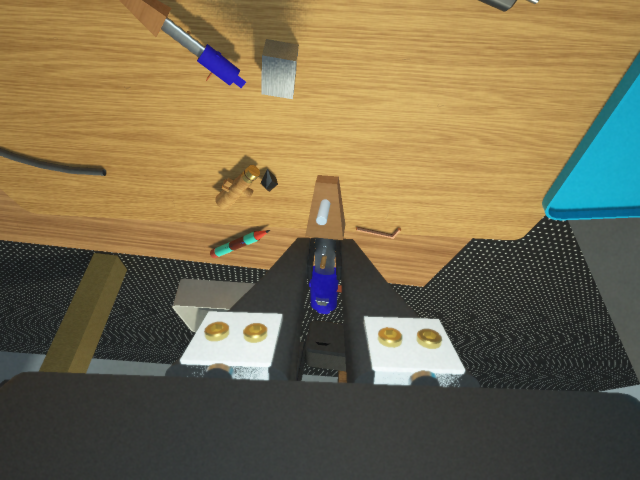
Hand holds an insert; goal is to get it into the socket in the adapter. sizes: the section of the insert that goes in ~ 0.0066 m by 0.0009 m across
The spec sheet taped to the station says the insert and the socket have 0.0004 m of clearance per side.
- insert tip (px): (323,313)
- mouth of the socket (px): (322,344)
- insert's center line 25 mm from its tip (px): (324,279)
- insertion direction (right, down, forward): [-0.01, 0.76, 0.65]
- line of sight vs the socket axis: 33°
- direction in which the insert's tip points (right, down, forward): [-0.01, 0.76, 0.65]
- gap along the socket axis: 0.0255 m
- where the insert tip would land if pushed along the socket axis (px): (322,341)
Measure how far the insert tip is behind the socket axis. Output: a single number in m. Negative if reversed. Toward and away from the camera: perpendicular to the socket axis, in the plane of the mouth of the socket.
0.0015
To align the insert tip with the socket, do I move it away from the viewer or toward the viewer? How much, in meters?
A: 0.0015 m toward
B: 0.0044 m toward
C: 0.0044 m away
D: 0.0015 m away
A
